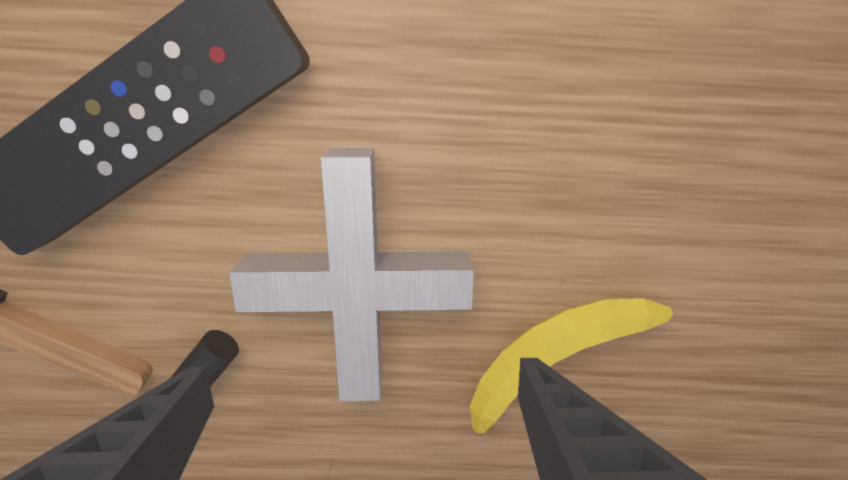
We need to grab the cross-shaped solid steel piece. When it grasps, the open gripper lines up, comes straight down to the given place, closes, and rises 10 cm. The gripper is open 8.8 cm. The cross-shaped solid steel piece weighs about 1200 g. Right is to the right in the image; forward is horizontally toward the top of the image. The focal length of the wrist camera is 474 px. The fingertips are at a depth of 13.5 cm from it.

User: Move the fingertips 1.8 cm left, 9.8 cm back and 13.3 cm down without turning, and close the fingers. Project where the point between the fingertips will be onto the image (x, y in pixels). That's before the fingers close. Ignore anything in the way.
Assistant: [363, 376]

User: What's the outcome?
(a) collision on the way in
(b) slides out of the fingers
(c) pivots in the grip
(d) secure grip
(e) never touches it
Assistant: c
